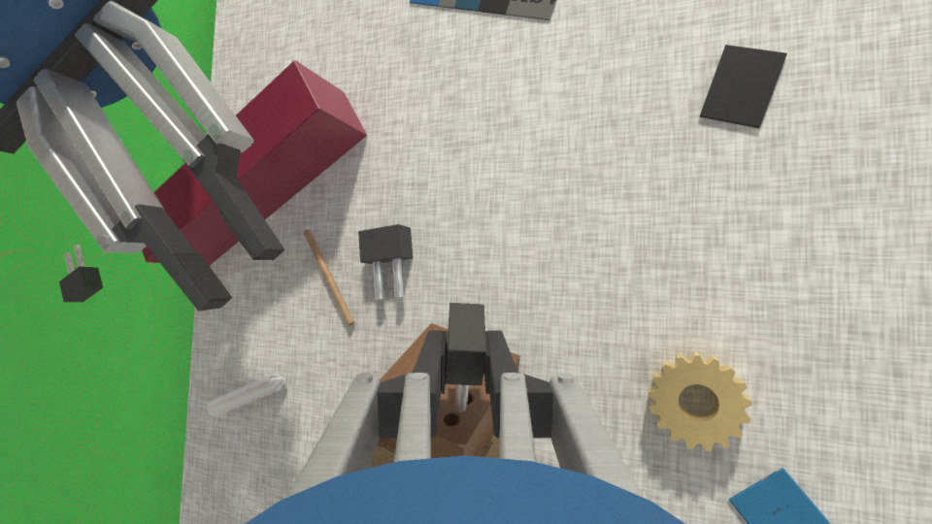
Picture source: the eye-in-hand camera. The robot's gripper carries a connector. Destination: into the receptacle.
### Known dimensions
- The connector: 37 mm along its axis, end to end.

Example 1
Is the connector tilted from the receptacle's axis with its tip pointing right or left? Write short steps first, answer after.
Tip at [460, 395]
30 mm back along its center line: [465, 340]
If it were straight, that would be at [461, 338]
The difference has a component of 4.0 px right
At about 2.74 px/mm, that's 4.0 / 2.74 = 1.5 mm
Its rear end leans asin(1.5 / 30) = 3° that way, so its tip points left
So: left
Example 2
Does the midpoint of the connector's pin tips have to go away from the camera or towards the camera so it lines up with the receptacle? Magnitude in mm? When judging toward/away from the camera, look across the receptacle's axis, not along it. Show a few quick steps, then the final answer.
Tip at [460, 395], receptacle at [458, 407]
Gap along the axis ≈ 5.6 mm
Pushed straight in, it lands at [460, 404]
Its miss has a component of 3.2 px away from the camera
Scale that way ≈ 1.97 px/mm
Offset = 3.2 / 1.97 = 1.6 mm
So: towards, 1.6 mm
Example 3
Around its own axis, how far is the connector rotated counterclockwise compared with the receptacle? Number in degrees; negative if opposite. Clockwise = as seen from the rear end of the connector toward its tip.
+28
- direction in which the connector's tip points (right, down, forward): [-0.07, 0.82, 0.57]
